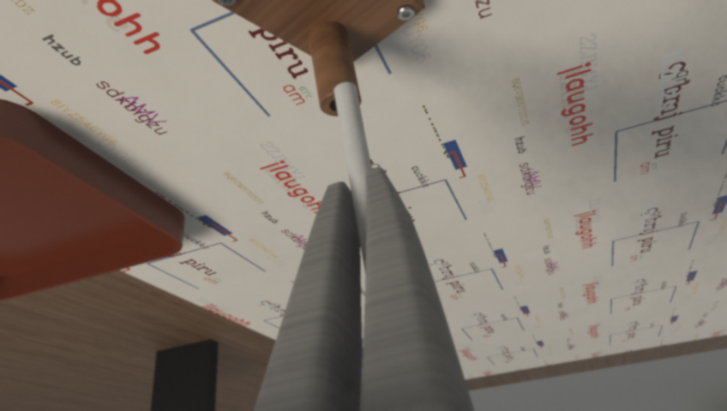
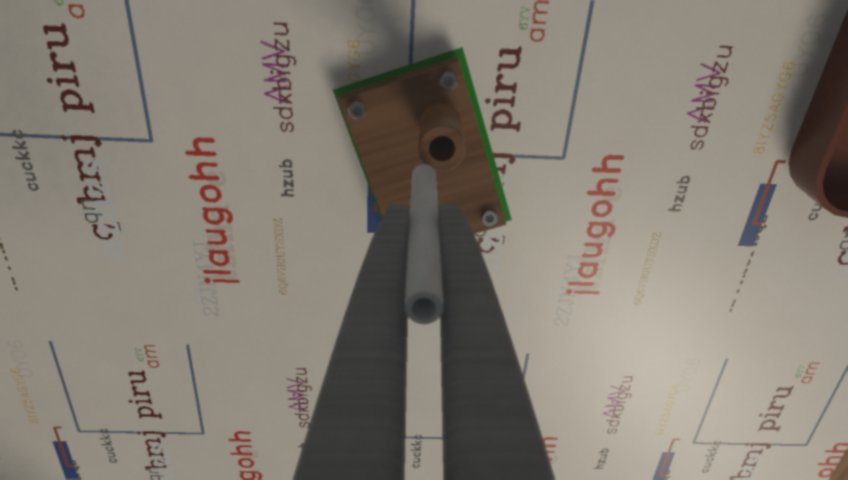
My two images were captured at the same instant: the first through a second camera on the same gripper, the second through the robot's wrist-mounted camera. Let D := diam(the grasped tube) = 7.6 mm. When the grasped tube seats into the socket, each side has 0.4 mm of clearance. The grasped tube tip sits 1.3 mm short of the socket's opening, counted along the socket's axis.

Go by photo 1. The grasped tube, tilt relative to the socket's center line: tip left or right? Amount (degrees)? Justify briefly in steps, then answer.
Tip at (345, 89)
30 mm back along its center line: (359, 167)
If it were straight, that would be at (360, 167)
The difference has a component of 0.9 px left
At about 3.22 px/mm, that's 0.9 / 3.22 = 0.3 mm
Its back end leans asin(0.3 / 30) = 1° that way, so its tip points right
So: 1 degree right
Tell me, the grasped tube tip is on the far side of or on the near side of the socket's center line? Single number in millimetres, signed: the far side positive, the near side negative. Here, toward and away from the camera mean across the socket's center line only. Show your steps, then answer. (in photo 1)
Photo 1: tip at (345, 89), socket at (340, 104)
Photo 2: tip at (424, 175), socket at (442, 148)
Let g be the gap along the axis, d the offset away from photo 1's camera, and s the offset to the right in photo 1
s ≈ 2.5 mm
In photo 1 it looks -4.6 mm out along the axis: 0.81 g + 0.58 d = -4.6
In photo 2 it looks 8.0 mm out along the axis: 0.28 g - 0.88 d - 0.39 s = 8.0
Solving: g = 1.3 mm, d = -9.8 mm
So: -9.8
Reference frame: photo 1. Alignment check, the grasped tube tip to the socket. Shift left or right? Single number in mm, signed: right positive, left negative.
-2.5
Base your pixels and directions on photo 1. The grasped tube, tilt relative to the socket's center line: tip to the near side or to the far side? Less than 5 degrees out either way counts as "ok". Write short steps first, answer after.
If it were straight, the grasped tube would be seen about 53° from end-on
It's seen about 53° from end-on
Its back end leans 53 - 53 = 0°
So: ok
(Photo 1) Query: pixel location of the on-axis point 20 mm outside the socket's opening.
(349, 153)
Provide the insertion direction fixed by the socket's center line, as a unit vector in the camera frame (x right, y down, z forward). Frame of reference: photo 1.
[-0.17, -0.89, 0.42]
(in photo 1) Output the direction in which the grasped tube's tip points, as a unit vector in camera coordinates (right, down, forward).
[-0.16, -0.90, 0.41]
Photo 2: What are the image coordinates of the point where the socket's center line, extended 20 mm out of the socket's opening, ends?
(443, 168)
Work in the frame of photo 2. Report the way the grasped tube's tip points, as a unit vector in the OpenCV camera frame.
[0.00, -0.41, 0.91]
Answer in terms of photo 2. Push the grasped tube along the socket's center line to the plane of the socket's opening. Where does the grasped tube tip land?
(424, 174)
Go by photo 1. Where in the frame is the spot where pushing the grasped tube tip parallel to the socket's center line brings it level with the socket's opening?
(344, 86)
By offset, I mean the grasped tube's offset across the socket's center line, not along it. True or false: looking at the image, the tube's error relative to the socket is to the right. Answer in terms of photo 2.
False
